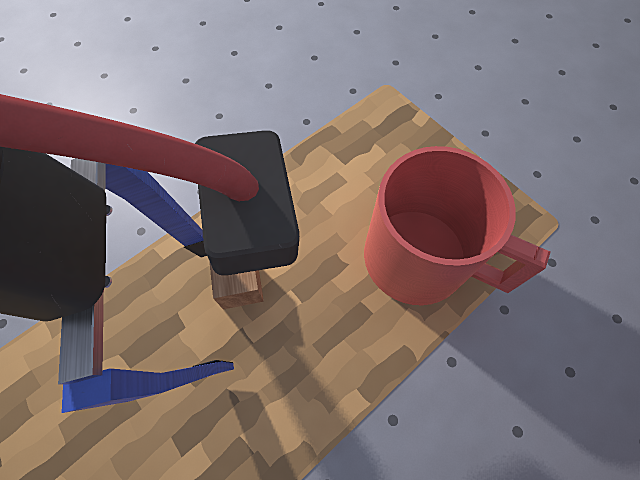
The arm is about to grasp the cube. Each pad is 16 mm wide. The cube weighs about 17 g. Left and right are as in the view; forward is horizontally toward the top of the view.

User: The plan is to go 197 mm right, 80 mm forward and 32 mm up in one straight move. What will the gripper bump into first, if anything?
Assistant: The mug
